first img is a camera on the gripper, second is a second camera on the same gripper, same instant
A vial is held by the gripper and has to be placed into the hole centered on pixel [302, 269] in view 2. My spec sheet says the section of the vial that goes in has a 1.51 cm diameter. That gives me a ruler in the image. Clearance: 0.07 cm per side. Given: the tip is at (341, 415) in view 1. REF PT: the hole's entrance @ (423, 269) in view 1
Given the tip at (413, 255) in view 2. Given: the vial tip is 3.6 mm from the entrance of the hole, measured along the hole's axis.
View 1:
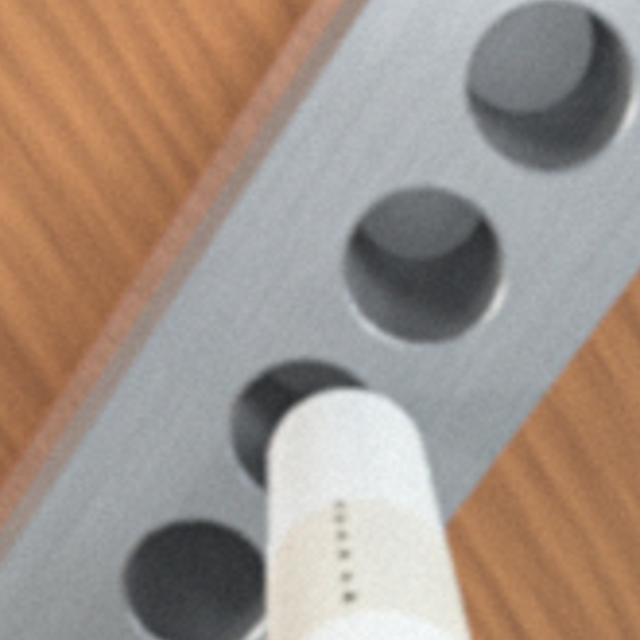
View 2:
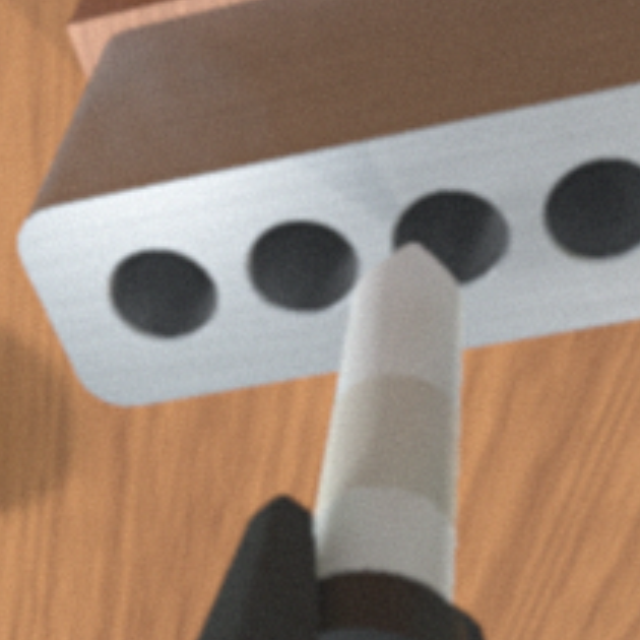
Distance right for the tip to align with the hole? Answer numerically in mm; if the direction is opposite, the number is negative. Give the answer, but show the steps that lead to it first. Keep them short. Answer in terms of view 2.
Tip at (413, 255), hole at (302, 269)
Gap along the axis ≈ 3.6 mm
Pushed straight in, it lands at (413, 241)
Its miss has a component of 108.2 px right
Scale that way ≈ 6.76 px/mm
Offset = 108.2 / 6.76 = 16.0 mm
Answer: -16.0

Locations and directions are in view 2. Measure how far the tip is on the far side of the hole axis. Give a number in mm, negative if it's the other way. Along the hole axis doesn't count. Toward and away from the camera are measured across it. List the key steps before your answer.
View 2: tip at (413, 255), hole at (302, 269)
View 1: tip at (341, 415), hole at (423, 269)
Let g be the gap along the axis, d the offset away from view 2's camera, and s the offset to the right in view 2
s ≈ 16.0 mm
In view 2 it looks -4.0 mm out along the axis: 0.56 g + 0.83 d - 0.06 s = -4.0
In view 1 it looks 14.5 mm out along the axis: 0.26 g - 0.79 d + 0.55 s = 14.5
Solving: g = 3.5 mm, d = -6.1 mm
Answer: -6.1

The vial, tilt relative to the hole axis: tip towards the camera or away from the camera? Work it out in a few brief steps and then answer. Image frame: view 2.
If it were straight, the vial would be seen about 33° from end-on
It's seen about 30° from end-on
Its rear end leans 33 - 30 = 3° towards the camera, so its tip points away from the camera
Answer: Away

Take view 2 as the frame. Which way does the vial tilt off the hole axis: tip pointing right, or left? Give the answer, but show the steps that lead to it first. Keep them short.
Tip at (413, 255)
50 mm back along its center line: (389, 479)
If it were straight, that would be at (413, 495)
The difference has a component of 24.8 px left
At about 8.85 px/mm, that's 24.8 / 8.85 = 2.8 mm
Its rear end leans asin(2.8 / 50) = 3° that way, so its tip points right
Answer: Right
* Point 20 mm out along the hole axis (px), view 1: (427, 326)
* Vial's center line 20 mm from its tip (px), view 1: (349, 489)
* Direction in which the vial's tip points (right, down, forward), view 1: [-0.07, -0.36, 0.93]
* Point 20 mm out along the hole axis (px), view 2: (293, 350)
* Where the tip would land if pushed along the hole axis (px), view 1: (342, 403)
